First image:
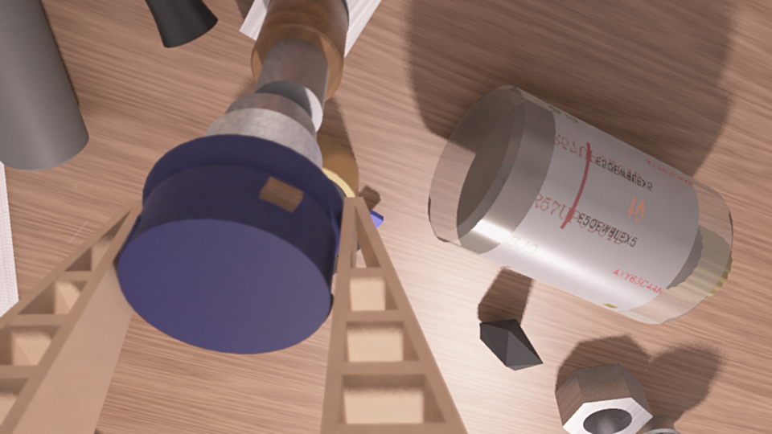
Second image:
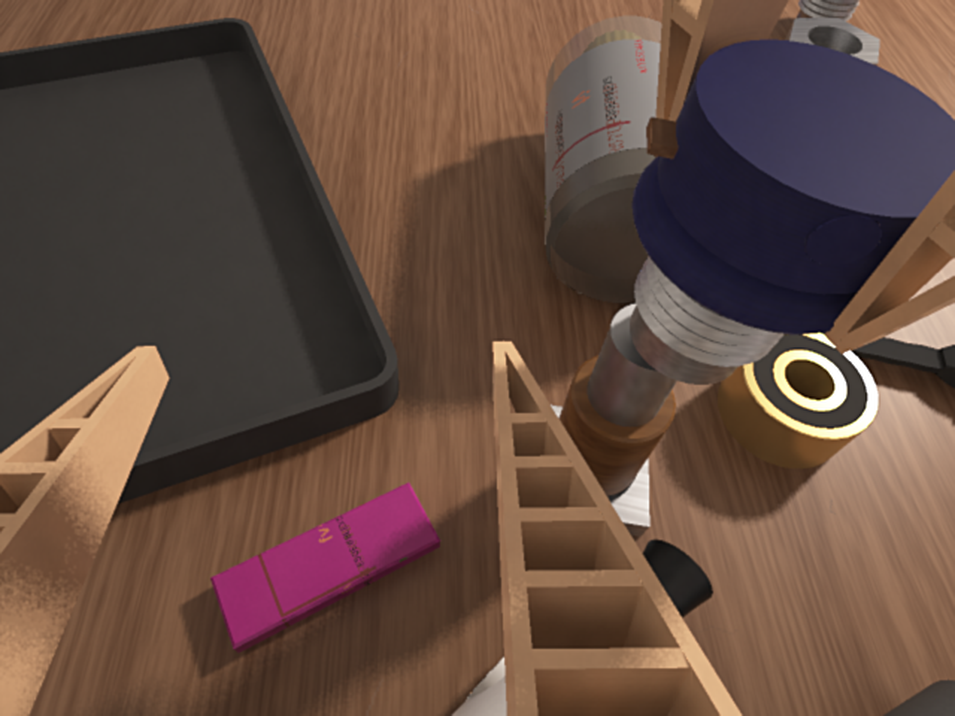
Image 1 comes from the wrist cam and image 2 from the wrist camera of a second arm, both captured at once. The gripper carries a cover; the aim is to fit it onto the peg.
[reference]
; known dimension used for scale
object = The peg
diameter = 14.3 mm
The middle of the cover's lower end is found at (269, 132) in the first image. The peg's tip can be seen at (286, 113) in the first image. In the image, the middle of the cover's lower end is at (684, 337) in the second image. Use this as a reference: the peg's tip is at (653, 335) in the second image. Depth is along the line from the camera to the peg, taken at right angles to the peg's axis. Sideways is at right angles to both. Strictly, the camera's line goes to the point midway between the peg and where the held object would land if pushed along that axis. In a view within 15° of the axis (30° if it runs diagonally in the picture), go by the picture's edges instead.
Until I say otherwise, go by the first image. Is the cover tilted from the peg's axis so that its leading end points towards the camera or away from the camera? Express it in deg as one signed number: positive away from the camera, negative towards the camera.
-4
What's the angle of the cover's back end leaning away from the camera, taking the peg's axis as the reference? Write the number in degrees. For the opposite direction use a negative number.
+4
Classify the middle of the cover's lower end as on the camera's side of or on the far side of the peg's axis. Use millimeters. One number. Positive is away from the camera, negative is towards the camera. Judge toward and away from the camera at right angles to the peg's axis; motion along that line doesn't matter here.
+4.1
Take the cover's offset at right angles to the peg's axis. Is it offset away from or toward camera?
Away
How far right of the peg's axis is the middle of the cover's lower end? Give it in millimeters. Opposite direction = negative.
-2.1
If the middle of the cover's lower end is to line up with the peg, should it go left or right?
right
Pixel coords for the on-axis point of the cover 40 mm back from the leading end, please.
(227, 288)
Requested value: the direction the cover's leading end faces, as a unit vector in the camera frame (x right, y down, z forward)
[0.03, -0.69, 0.72]
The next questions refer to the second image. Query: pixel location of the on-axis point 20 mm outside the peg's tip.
(695, 251)
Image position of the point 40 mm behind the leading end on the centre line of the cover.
(828, 127)
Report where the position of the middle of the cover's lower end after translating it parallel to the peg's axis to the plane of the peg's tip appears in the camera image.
(680, 344)
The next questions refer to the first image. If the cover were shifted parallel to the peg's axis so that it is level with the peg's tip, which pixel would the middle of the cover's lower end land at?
(271, 127)
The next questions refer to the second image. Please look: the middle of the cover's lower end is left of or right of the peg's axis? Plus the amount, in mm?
right, 4.6 mm
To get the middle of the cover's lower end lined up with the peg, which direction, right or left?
left
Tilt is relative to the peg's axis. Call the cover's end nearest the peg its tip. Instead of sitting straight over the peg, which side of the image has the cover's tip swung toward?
Left
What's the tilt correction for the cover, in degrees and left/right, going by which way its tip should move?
3° right
